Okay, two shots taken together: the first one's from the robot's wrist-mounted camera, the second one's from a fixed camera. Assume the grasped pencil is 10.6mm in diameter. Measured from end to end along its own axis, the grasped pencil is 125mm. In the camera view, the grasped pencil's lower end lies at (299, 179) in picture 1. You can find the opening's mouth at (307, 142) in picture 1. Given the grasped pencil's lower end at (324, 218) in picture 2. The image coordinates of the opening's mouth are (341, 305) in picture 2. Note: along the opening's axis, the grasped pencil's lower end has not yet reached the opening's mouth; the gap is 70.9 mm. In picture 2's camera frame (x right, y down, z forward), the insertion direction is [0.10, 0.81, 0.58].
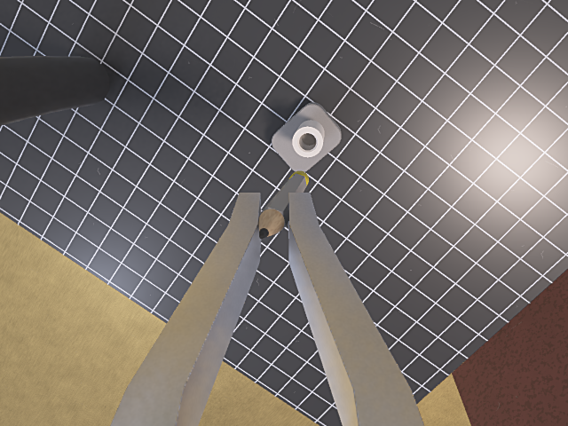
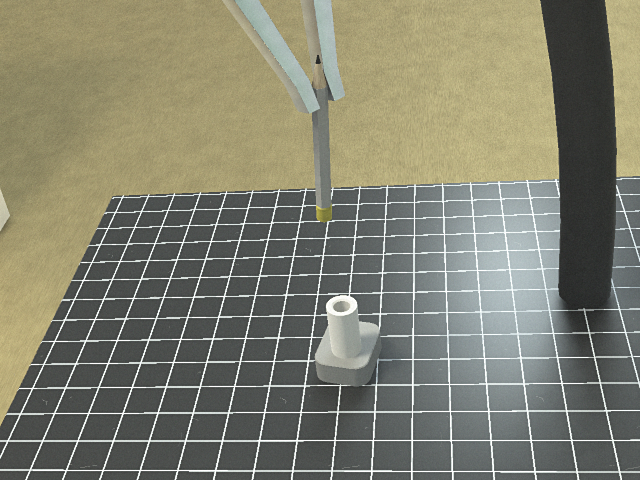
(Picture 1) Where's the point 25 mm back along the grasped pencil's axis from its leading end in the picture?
(295, 186)

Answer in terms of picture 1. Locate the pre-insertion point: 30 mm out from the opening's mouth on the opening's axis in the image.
(304, 149)

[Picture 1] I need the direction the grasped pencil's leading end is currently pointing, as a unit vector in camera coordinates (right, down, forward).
[0.13, -0.22, 0.97]

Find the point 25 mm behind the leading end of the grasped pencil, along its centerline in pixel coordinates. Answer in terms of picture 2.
(323, 189)

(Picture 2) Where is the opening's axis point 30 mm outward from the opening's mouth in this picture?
(337, 272)

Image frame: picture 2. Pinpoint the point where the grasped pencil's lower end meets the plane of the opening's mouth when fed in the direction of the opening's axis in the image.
(334, 298)

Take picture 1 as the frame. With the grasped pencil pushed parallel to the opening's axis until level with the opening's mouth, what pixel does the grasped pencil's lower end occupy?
(307, 156)

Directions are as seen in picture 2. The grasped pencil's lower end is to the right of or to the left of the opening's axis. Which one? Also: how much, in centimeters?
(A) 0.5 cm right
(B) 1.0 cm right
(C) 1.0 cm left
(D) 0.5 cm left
D

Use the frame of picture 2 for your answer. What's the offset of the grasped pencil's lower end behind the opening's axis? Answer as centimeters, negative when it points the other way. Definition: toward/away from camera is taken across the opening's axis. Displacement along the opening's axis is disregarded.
+0.9

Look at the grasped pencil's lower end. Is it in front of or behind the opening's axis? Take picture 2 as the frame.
Behind

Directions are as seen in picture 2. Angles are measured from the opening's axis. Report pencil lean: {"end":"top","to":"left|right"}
{"end":"top","to":"right"}

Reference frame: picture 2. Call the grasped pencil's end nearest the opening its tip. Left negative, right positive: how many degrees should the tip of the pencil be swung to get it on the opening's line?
4°

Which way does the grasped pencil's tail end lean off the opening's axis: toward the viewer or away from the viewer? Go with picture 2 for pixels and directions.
Toward

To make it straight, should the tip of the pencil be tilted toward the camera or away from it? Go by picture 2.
The tip should be tilted 5° toward the camera.
